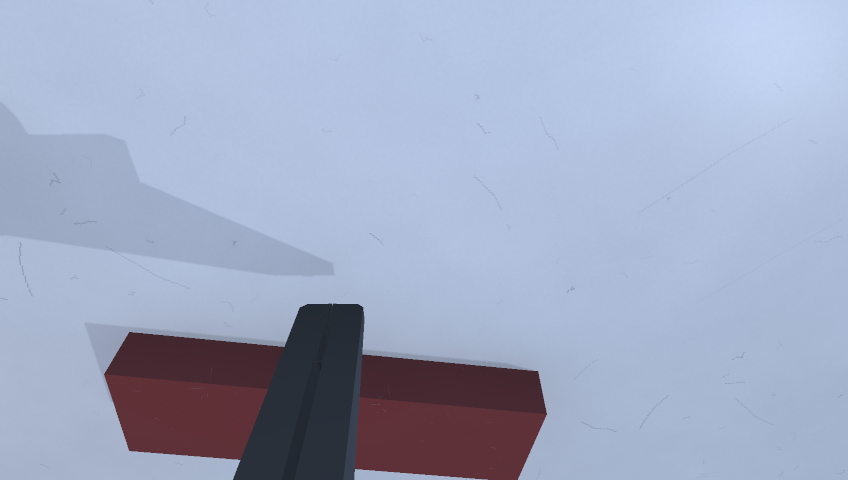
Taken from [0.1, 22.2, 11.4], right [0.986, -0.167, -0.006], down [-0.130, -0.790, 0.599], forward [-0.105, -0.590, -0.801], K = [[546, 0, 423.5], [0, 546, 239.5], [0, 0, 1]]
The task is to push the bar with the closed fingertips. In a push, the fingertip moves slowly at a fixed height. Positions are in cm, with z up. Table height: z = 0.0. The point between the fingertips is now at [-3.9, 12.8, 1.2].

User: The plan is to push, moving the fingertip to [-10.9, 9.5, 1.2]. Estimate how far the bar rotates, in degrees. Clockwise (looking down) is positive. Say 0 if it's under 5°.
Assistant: -17
